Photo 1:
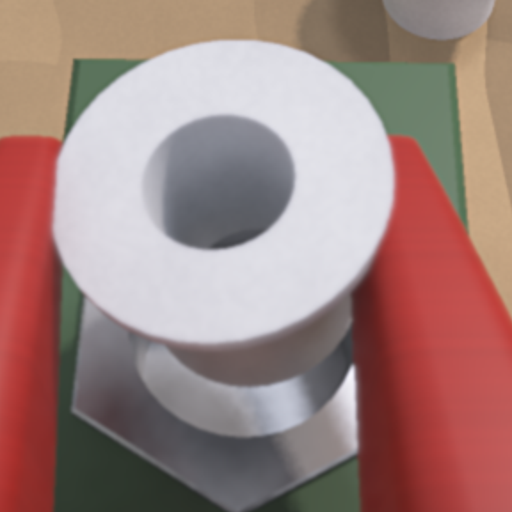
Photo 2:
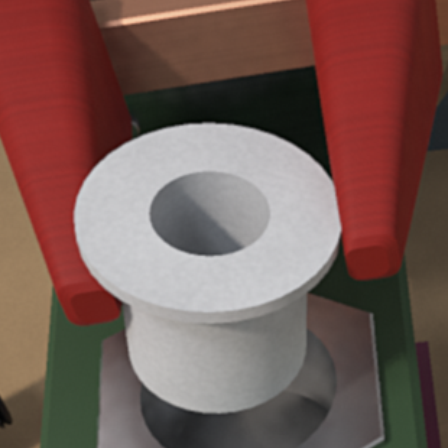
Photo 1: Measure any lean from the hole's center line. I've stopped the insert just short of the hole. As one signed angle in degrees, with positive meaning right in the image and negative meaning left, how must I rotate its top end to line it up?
7°
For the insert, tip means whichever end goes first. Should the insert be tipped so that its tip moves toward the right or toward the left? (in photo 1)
Its tip should move toward the left.
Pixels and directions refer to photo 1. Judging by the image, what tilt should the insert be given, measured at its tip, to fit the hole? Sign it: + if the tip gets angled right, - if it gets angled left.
-7°
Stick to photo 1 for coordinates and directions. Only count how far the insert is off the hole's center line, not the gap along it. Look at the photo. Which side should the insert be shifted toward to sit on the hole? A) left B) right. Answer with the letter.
A
